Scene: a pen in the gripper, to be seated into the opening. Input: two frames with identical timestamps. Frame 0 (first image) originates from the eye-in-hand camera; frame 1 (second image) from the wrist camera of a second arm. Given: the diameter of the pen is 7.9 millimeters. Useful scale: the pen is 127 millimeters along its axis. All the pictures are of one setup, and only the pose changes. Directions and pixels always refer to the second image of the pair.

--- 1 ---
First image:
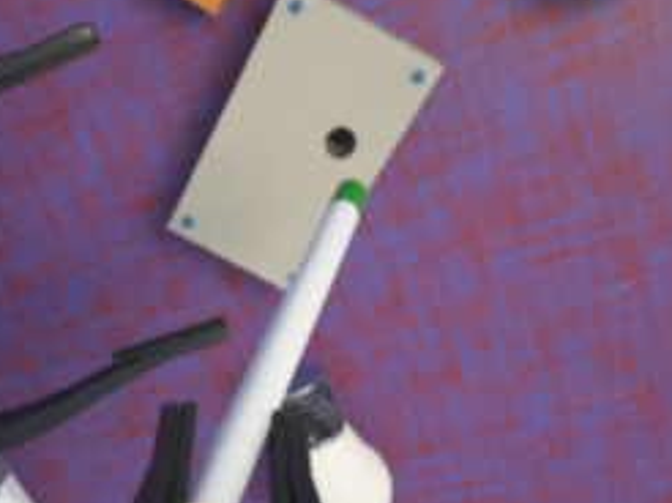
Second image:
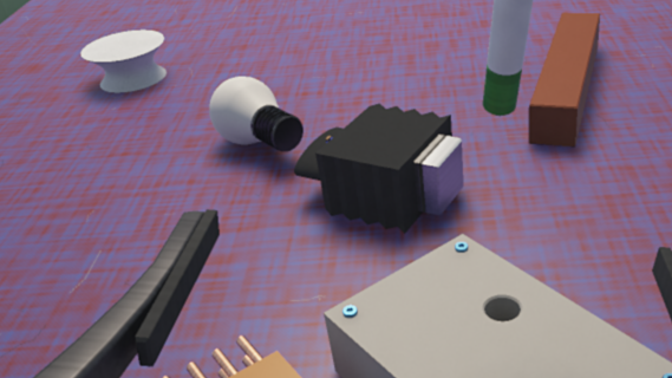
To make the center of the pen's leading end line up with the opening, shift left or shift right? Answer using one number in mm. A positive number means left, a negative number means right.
-0.4
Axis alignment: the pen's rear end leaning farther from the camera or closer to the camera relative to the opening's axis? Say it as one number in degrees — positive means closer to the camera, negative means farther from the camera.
14.5
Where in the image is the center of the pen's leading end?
[498, 107]

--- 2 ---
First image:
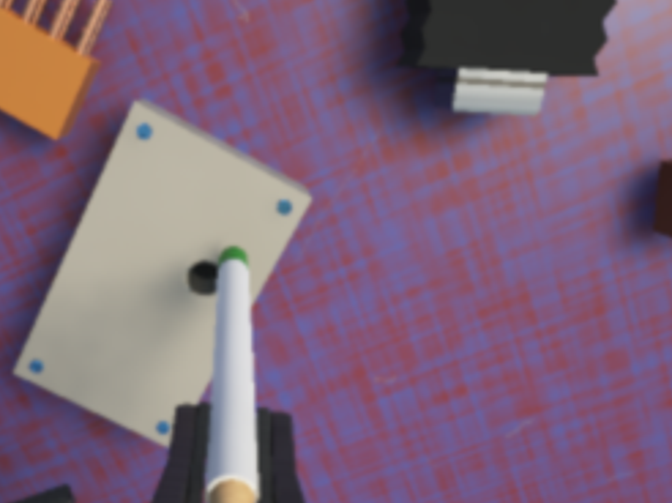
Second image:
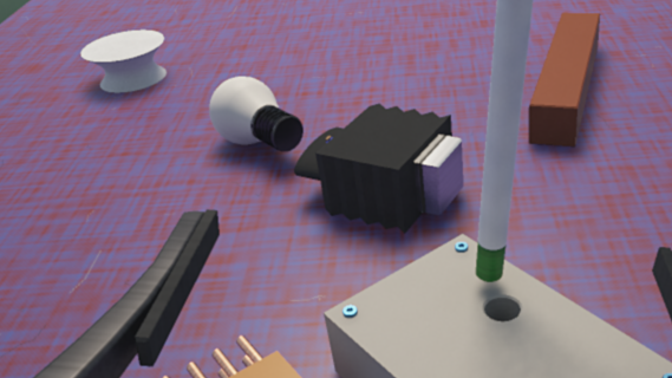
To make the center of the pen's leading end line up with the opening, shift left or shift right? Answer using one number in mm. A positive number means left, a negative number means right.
-3.7
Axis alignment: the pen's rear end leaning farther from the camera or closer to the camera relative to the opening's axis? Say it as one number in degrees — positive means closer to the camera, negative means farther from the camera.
1.6
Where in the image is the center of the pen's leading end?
[488, 275]
